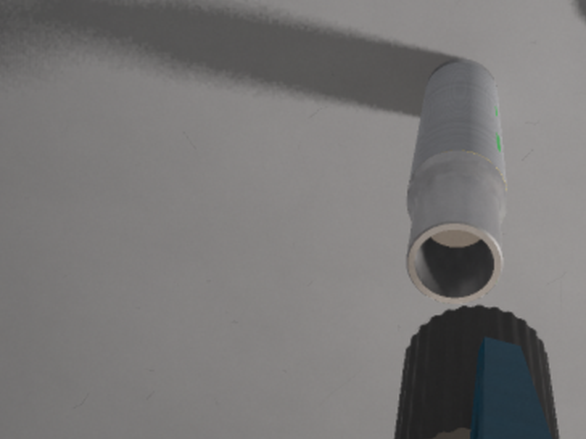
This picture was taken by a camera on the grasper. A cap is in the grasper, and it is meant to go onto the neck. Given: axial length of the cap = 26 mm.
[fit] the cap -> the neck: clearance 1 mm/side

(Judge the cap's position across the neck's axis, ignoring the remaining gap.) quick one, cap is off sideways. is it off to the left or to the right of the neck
to the right
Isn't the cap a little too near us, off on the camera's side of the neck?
No
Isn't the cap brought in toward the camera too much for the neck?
No
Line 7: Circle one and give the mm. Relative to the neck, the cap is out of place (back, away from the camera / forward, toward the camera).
Back, away from the camera, 10.0 mm
